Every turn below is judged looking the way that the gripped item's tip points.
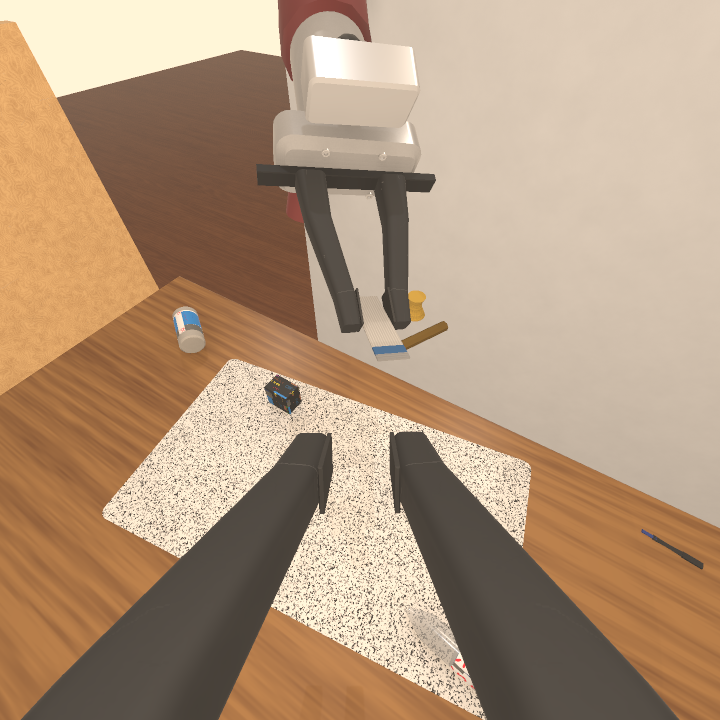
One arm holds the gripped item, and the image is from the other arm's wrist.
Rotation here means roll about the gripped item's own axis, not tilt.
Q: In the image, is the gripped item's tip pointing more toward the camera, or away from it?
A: toward
